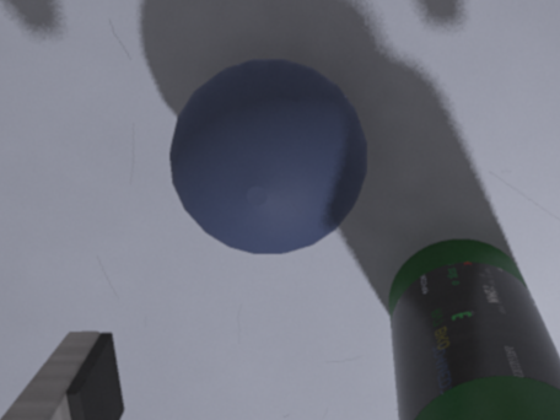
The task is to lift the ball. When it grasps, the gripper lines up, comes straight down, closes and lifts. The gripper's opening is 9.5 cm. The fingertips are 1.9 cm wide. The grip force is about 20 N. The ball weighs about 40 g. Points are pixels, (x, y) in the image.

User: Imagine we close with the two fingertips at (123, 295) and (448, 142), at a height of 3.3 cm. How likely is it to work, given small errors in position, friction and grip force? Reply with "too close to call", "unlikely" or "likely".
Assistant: too close to call
